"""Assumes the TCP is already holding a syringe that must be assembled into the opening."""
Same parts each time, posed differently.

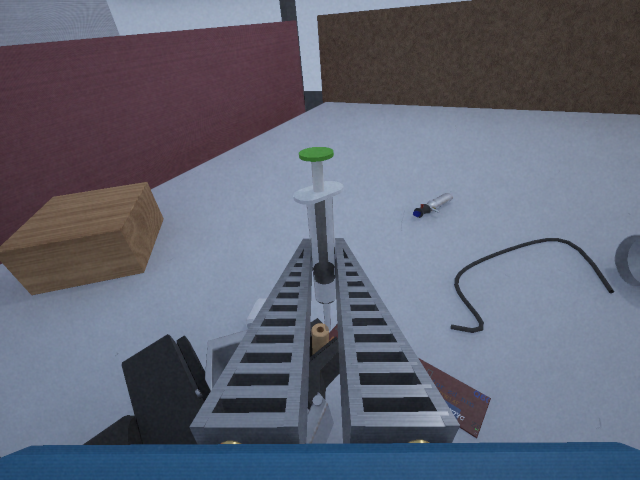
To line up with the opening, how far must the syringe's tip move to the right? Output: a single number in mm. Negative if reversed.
-4
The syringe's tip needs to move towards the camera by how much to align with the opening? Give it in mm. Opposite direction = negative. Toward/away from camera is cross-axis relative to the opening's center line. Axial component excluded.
-4
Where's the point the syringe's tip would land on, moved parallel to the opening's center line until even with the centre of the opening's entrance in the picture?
(328, 335)

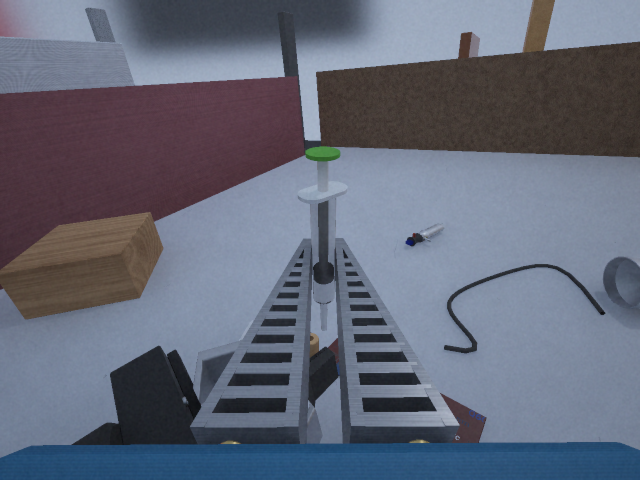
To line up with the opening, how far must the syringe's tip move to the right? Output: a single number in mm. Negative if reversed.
-8
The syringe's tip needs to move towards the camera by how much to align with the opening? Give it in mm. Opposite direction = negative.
-5
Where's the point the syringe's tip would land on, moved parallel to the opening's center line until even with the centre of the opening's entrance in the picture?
(324, 344)

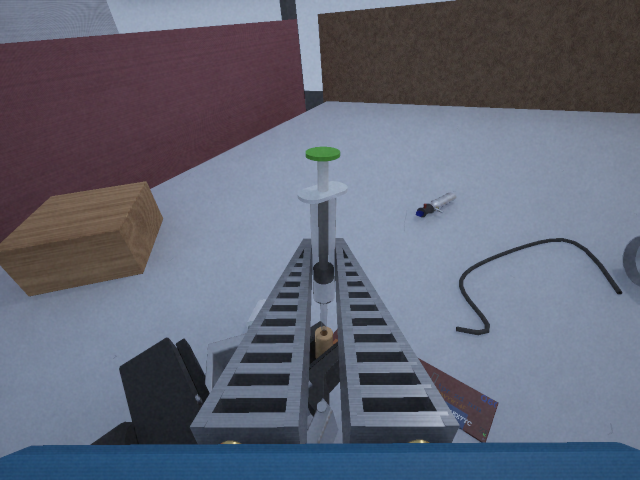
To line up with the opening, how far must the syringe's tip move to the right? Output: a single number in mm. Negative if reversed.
0
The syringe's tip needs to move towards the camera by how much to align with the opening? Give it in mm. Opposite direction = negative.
0
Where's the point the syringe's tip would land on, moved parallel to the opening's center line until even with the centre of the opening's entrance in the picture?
(324, 332)

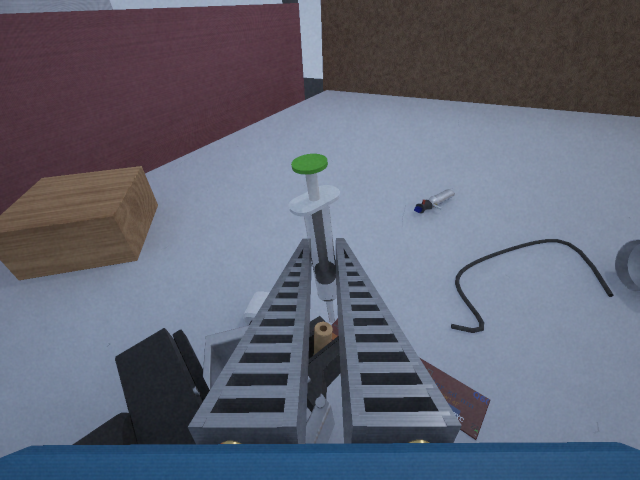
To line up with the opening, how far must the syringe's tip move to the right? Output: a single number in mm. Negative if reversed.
-4
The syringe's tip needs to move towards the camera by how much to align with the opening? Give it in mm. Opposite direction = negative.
+5
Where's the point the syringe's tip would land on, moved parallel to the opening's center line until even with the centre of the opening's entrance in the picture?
(332, 321)

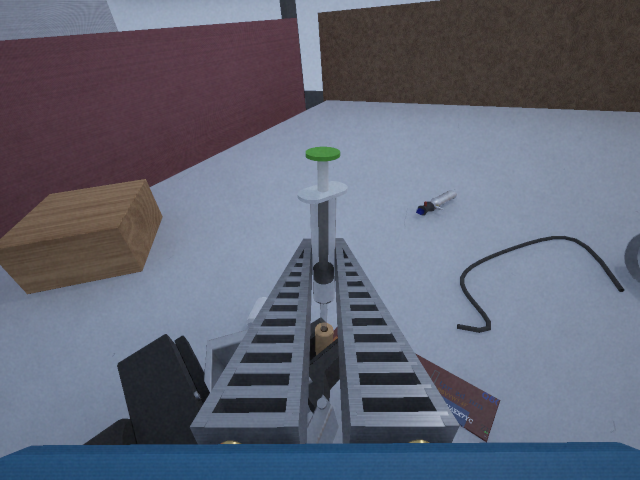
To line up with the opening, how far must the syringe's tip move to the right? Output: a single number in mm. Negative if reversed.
0
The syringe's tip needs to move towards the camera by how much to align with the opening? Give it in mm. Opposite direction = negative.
0
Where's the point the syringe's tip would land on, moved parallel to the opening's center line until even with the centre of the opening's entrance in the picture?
(323, 329)

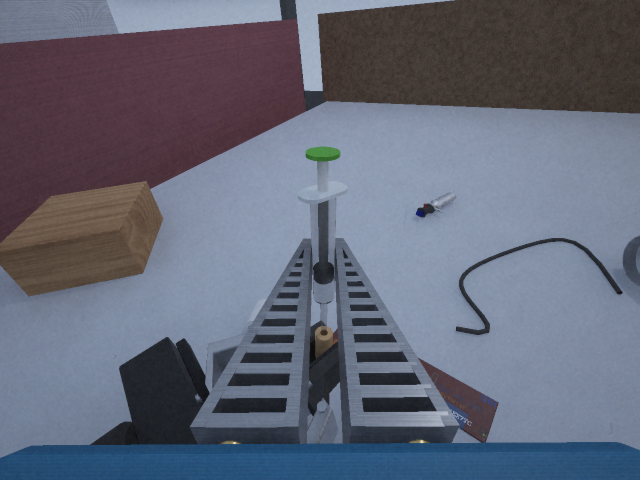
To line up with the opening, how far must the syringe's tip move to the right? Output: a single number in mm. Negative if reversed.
0
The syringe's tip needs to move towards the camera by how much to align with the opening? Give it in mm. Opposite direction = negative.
0
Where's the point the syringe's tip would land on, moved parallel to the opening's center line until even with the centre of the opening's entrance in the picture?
(324, 332)
